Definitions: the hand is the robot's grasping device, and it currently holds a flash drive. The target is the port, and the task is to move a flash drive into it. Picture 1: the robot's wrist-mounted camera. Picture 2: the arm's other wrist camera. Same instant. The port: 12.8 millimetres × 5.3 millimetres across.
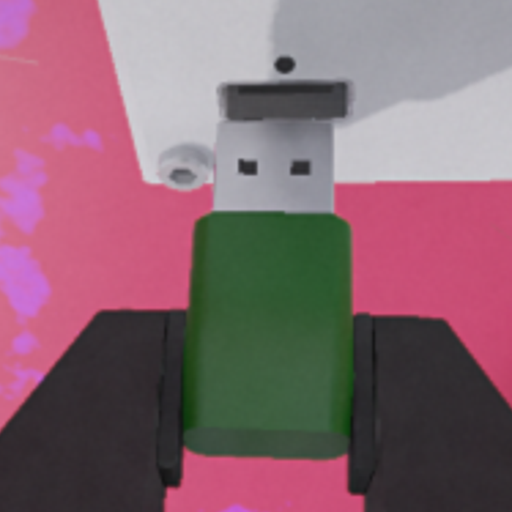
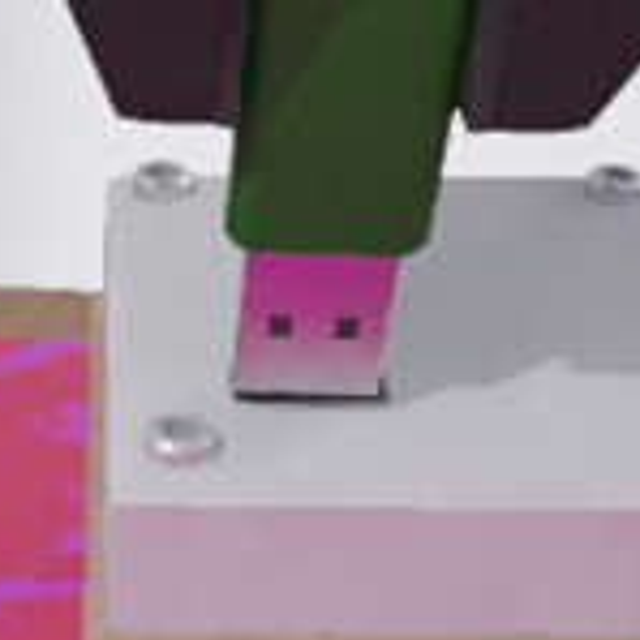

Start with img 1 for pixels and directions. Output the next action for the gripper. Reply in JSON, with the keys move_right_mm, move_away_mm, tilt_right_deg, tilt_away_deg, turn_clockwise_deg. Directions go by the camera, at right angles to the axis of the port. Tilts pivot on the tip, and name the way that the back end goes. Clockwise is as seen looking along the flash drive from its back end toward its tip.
{"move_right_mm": 1.0, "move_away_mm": -2.9, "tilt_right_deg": 0, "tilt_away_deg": 0, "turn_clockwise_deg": -2}
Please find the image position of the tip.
[274, 135]
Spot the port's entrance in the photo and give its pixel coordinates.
[285, 101]
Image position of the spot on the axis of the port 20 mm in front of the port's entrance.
[281, 272]
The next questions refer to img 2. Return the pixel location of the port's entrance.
[308, 384]
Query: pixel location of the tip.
[302, 380]
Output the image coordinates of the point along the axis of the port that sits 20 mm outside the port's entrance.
[347, 128]
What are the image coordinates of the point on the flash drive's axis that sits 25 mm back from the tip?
[353, 36]
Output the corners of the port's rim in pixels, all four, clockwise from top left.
[232, 368], [379, 369], [386, 402], [236, 400]
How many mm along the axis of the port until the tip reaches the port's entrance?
2.0 mm
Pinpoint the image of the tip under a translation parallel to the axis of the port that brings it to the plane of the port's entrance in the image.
[298, 402]
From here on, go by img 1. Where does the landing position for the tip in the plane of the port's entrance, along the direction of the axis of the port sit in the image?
[275, 120]
